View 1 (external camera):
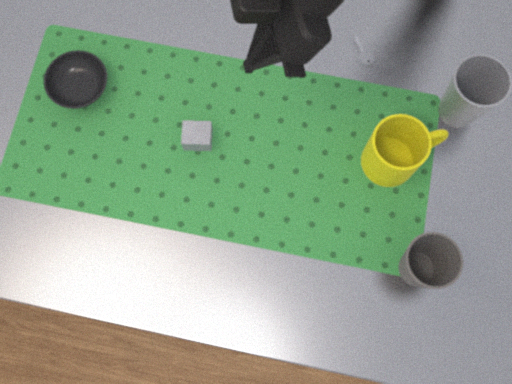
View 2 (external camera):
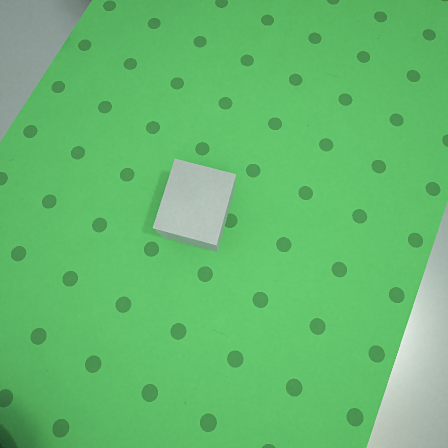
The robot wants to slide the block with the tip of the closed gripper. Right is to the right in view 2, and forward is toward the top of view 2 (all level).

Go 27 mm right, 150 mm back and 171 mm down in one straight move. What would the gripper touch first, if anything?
The table
